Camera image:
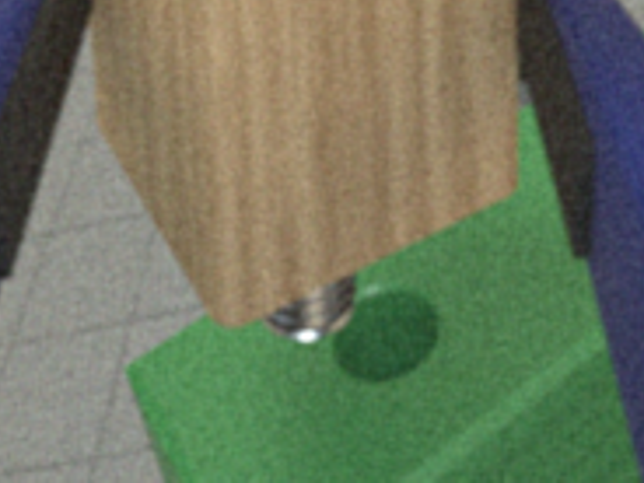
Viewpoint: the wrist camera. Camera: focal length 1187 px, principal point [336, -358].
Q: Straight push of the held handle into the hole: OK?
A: Not yet. Swing the held handle's back end 11° left and 3° away from the camera, pivoting on its tip. Shift the held handle 6 mm right and 2 mm away from the camera. Then slide it straight in.
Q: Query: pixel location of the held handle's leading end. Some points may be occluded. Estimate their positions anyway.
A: [305, 300]
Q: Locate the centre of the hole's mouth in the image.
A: [383, 330]
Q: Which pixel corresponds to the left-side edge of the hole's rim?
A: [332, 349]
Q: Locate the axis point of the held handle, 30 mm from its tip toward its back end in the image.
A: [293, 25]
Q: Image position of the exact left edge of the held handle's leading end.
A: [255, 310]
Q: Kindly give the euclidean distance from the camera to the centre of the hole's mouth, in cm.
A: 13.5 cm
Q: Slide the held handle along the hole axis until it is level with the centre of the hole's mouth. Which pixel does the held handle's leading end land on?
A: [325, 366]
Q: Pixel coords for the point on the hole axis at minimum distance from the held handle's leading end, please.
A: [364, 264]
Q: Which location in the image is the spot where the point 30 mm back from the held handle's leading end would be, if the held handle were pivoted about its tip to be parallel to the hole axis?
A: [224, 31]
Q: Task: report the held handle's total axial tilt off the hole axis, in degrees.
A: 12°
